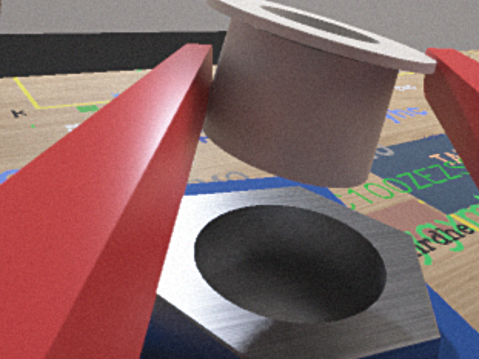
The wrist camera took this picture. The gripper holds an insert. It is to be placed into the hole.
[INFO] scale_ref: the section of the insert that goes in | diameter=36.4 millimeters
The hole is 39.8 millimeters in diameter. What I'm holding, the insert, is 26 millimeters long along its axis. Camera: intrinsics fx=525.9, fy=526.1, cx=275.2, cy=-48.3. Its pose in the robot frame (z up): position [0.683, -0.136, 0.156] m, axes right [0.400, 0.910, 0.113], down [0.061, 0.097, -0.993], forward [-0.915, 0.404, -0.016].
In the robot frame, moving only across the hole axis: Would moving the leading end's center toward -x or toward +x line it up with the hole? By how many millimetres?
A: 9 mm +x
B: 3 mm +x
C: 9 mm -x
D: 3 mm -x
B
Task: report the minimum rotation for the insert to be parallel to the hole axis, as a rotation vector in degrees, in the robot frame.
[10, -2, 0]
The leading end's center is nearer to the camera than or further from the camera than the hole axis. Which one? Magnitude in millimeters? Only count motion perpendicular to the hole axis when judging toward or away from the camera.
1 mm further
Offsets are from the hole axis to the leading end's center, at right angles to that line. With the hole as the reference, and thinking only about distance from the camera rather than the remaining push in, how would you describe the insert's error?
Further from the camera than the target
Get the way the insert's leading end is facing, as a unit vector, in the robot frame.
[-0.03, -0.18, -0.98]
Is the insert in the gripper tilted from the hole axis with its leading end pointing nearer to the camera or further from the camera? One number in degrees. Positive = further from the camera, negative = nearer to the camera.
-3
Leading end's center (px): [284, 143]
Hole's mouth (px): [289, 253]
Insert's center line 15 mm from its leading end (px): [304, 75]
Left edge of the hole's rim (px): [195, 238]
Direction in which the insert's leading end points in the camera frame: [-0.29, 0.96, -0.03]
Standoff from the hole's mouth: 22 mm
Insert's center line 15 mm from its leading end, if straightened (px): [292, 73]
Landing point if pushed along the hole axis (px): [272, 246]
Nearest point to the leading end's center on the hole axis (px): [301, 148]
